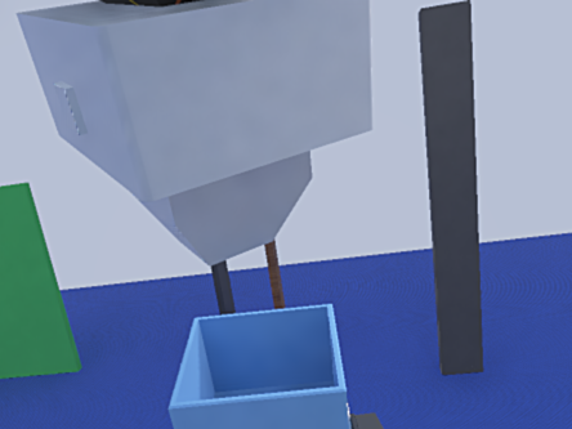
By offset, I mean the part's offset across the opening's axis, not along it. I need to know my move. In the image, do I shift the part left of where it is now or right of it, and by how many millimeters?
Right of it, 3.6 mm
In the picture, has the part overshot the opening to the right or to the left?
It has overshot to the left.
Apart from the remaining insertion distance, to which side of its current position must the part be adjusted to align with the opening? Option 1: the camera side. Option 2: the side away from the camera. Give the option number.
1
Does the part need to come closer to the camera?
Yes.
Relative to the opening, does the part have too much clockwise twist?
No.
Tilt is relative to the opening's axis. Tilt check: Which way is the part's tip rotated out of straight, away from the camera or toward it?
The tip is rotated 5° away from the camera.
